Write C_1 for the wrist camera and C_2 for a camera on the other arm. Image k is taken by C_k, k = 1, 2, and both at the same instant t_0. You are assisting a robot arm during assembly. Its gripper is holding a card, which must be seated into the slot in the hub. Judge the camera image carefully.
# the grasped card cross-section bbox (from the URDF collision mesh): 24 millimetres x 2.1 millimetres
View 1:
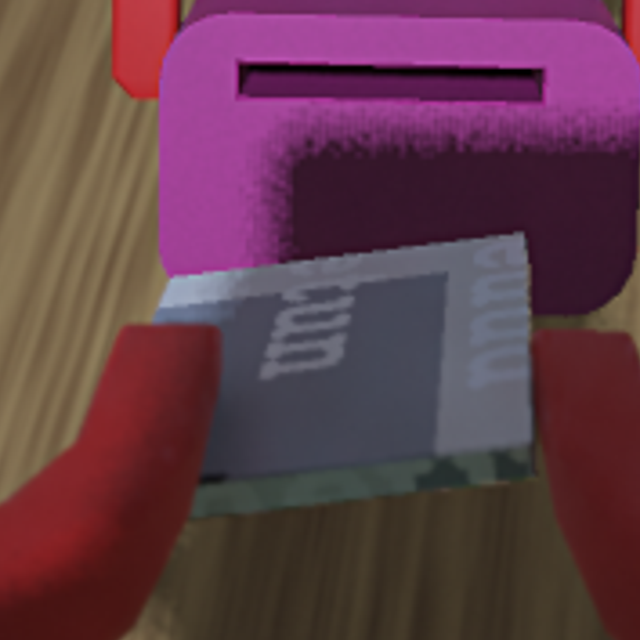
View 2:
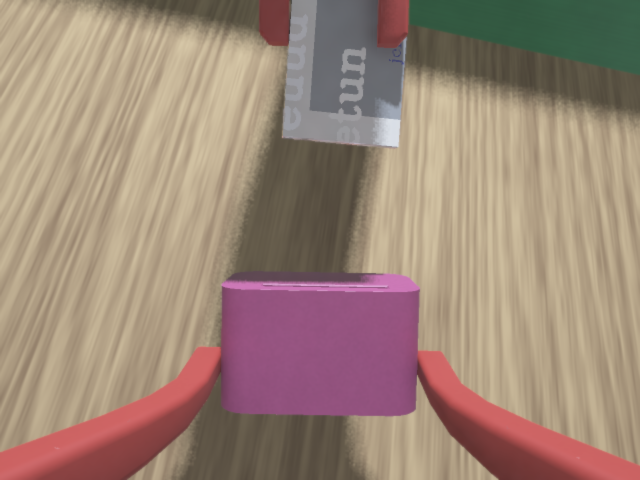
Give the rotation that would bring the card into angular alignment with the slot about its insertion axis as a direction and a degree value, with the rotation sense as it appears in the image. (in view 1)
clockwise 10 deg

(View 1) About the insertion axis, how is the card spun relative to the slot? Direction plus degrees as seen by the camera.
CCW 10°

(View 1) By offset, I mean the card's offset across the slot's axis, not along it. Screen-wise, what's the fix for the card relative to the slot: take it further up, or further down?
Take it further up on the screen.

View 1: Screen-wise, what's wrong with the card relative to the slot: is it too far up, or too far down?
It's too far down on the screen.

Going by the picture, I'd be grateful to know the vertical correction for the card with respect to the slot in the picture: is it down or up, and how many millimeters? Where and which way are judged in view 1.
Up, 6 mm

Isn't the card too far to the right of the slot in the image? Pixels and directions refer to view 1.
No

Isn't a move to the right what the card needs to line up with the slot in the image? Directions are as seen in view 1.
Yes

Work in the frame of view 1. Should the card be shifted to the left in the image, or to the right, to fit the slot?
It should be shifted to the right.

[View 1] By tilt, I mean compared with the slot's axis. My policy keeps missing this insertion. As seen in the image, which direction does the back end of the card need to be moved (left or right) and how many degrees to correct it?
Right, 3 degrees

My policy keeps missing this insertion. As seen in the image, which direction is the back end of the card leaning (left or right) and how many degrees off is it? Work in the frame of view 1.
Left, 3 degrees

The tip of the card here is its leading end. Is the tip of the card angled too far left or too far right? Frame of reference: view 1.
Too far right

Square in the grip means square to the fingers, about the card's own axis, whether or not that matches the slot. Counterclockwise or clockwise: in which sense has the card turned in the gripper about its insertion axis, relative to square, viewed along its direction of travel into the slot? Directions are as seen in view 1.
Counterclockwise

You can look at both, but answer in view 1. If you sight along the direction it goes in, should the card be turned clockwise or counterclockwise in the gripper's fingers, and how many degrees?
Clockwise, 10 degrees

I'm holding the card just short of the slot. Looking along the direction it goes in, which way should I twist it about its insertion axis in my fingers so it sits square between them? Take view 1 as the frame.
Clockwise

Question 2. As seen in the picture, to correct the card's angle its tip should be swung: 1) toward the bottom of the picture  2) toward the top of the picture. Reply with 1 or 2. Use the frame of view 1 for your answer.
1

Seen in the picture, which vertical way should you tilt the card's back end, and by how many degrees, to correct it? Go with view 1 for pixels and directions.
Up, 3°
